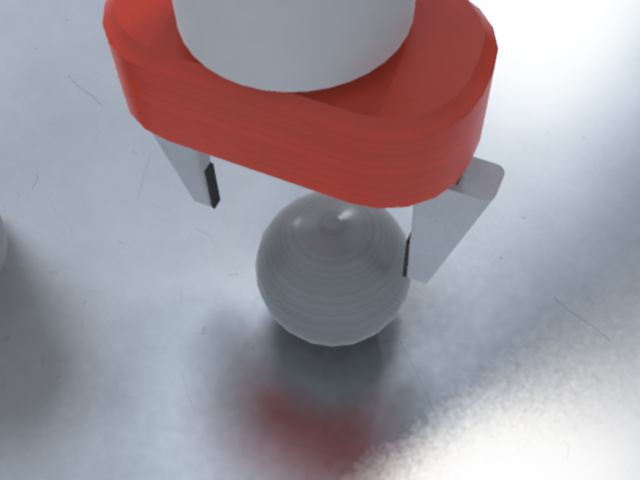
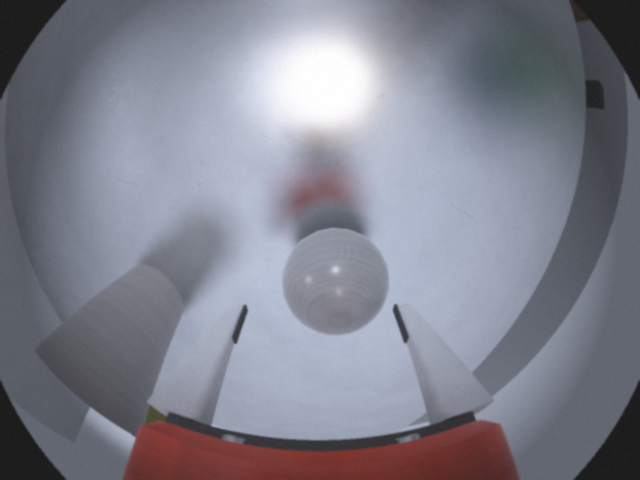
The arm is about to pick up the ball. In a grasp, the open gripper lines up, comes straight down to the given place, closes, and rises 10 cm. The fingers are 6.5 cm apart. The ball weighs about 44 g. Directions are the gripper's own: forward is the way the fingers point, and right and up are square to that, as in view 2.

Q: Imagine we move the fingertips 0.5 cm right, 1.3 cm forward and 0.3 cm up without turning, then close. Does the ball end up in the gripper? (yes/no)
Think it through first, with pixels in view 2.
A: Open fingertips: (263, 284) and (396, 283)
Their height above the table: 2.9 cm
Way in: clear.
The fingers overlap it by 2.3 cm from their tips.
Width at the pads: 5.0 cm
Once gripped, the pads press on it about 10° from head-on.
Weight: about 44 g
Center of mass: (335, 281), 0.1 cm horizontally from the middle of where it's gripped
The pads can hold that.
Answer: yes
